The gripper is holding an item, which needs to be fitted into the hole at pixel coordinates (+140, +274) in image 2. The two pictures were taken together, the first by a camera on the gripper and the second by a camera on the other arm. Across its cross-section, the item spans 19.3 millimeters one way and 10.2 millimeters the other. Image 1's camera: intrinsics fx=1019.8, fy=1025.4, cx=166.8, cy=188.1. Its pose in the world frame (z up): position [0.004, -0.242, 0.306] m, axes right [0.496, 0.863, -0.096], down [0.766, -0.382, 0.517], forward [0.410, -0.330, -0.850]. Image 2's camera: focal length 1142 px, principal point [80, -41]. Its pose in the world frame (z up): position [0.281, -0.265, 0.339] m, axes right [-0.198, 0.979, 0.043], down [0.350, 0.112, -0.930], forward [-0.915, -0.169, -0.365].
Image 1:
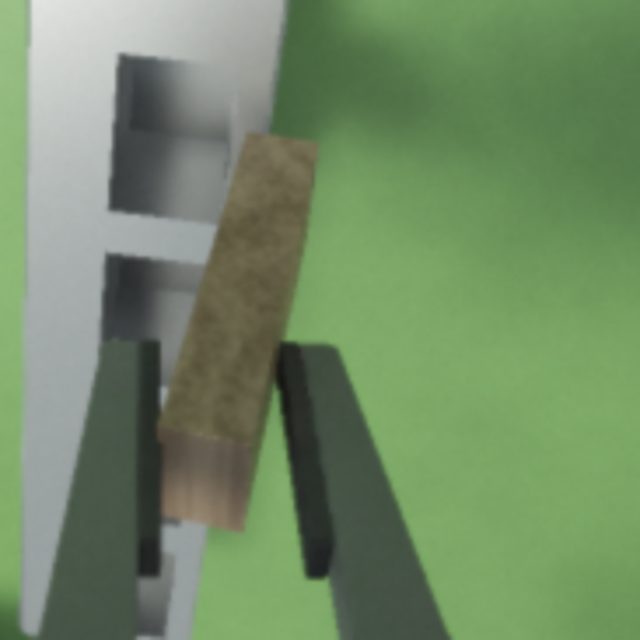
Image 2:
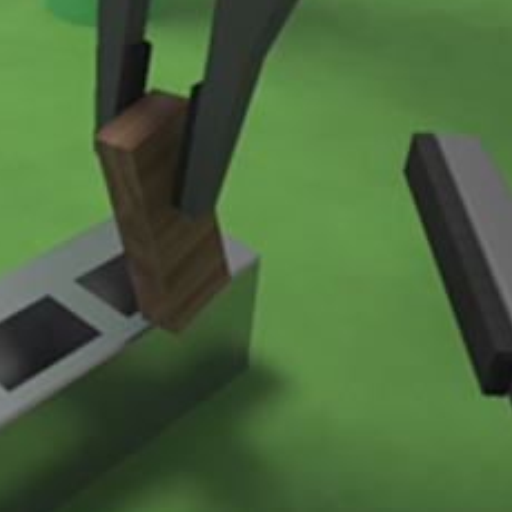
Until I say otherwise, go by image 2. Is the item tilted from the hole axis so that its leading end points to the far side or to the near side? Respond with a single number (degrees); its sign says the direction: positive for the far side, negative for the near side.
6
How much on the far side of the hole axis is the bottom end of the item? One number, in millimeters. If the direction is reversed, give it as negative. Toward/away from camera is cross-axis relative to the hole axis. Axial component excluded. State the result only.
-12.4
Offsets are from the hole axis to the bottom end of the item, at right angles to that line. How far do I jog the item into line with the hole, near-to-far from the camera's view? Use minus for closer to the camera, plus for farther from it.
+12.4 mm
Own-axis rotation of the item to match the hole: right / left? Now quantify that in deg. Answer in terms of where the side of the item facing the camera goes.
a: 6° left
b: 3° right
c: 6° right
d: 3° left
d
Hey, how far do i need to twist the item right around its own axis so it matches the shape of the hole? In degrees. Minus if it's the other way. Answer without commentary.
-3
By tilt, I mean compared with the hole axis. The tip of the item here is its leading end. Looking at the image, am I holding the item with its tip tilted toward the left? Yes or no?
No
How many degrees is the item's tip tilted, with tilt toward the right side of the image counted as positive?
15°
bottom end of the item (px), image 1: [278, 186]
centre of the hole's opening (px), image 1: [171, 142]
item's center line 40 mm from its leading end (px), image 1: [218, 418]
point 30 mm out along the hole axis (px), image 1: [148, 260]
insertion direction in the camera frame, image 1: [0.10, -0.52, 0.85]
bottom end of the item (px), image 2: [187, 299]
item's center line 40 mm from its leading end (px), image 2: [150, 151]
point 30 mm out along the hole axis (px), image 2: [148, 163]
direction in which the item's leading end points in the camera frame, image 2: [0.23, 0.88, 0.42]
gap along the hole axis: 4.2 mm
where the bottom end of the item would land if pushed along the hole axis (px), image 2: [185, 314]
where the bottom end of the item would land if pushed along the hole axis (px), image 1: [278, 171]
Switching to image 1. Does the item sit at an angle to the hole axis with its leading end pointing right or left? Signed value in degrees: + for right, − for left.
8
